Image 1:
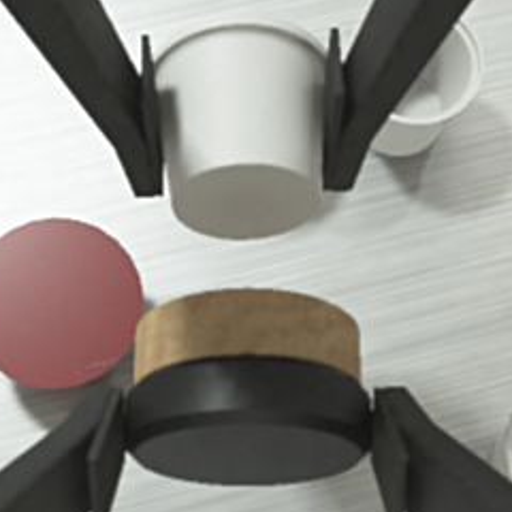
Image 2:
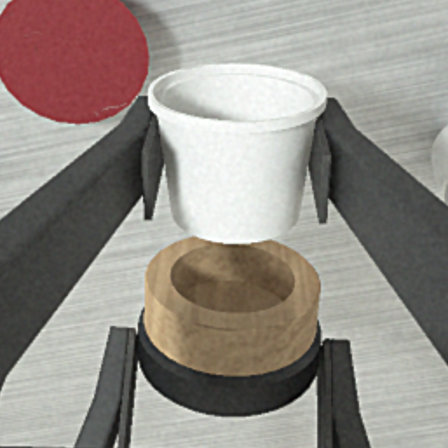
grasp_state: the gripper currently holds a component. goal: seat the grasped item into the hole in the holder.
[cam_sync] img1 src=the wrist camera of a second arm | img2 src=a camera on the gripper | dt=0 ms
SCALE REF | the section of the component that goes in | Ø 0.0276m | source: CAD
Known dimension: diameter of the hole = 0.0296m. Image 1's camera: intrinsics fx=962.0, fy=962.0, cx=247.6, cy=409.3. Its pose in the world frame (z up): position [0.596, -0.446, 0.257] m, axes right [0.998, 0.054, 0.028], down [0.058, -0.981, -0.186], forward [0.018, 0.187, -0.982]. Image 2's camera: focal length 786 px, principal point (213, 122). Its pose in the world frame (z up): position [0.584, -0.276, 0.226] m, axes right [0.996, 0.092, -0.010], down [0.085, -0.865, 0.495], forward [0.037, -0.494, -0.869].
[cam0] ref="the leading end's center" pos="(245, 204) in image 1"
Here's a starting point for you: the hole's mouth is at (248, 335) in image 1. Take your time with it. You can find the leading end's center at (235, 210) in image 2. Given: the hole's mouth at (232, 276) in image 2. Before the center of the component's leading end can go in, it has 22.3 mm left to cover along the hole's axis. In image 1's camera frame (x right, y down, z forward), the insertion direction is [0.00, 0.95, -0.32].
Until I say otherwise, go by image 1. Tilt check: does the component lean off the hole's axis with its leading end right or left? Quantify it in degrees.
Right, 2°
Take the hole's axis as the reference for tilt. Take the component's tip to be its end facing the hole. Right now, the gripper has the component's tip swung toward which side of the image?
Right
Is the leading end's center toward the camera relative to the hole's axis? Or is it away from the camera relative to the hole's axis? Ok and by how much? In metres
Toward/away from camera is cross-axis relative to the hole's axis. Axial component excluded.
Toward, 0.0092 m
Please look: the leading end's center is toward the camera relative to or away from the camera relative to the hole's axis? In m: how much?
Toward, 0.0092 m
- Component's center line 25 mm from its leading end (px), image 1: (240, 91)
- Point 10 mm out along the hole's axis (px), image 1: (248, 286)
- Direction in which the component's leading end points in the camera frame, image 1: [0.04, 0.95, -0.32]
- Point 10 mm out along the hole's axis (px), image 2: (234, 239)
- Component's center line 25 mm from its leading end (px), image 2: (236, 101)
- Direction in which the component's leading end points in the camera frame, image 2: [0.00, 0.93, 0.37]
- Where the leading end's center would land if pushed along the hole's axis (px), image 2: (230, 298)
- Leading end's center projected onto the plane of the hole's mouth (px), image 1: (245, 315)
